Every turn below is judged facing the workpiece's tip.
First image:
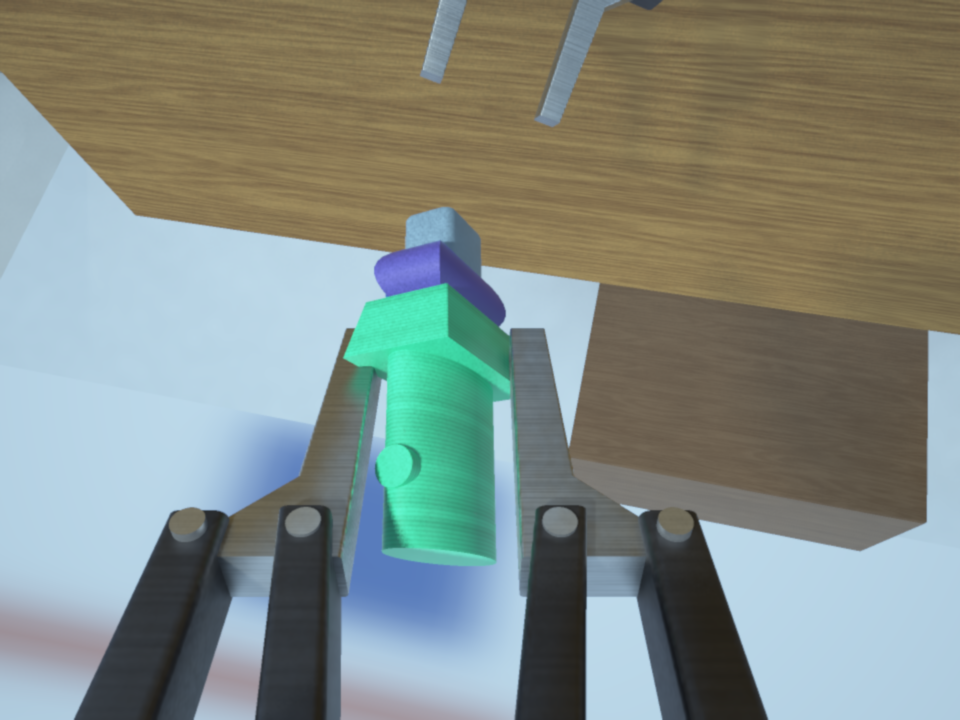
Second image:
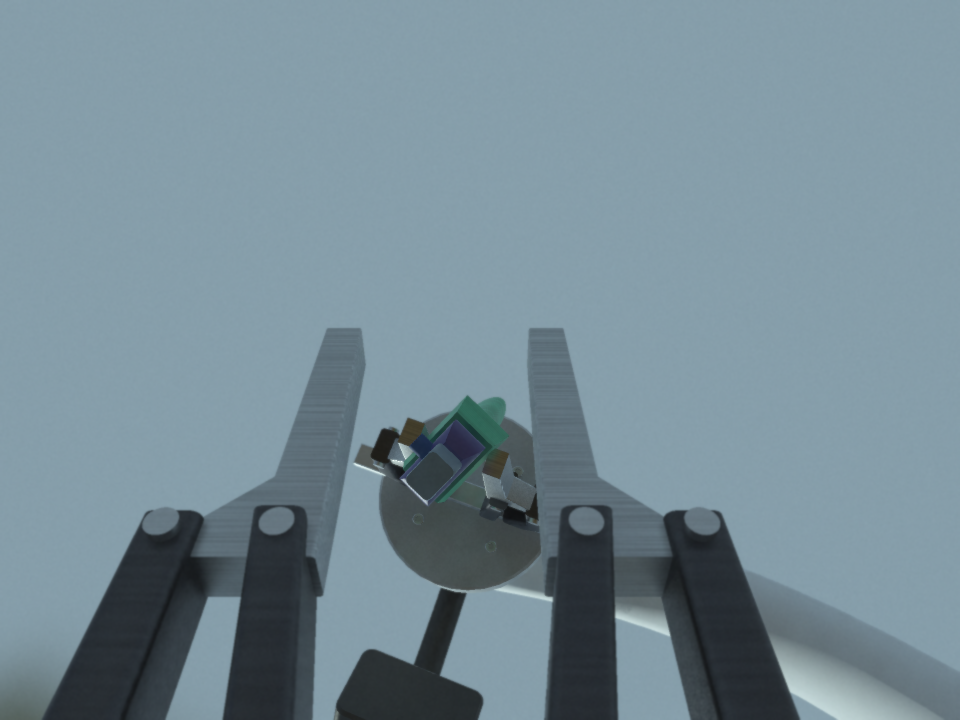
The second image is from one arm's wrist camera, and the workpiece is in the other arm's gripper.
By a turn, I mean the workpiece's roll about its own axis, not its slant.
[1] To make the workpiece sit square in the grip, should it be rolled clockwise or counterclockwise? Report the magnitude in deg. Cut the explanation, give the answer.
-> Counterclockwise, 26°
